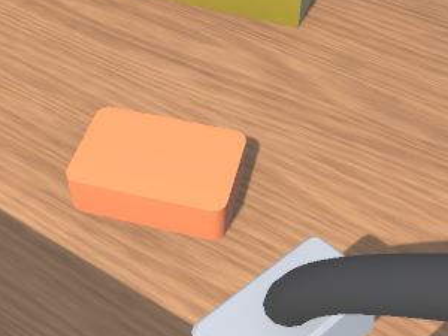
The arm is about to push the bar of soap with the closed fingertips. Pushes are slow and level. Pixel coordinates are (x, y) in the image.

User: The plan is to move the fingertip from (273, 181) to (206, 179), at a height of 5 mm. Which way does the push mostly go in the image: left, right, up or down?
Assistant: left

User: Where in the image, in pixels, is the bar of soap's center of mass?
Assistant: (158, 170)

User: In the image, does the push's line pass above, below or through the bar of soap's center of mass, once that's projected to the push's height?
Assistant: Through it

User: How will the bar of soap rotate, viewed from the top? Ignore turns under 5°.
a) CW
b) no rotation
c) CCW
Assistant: b
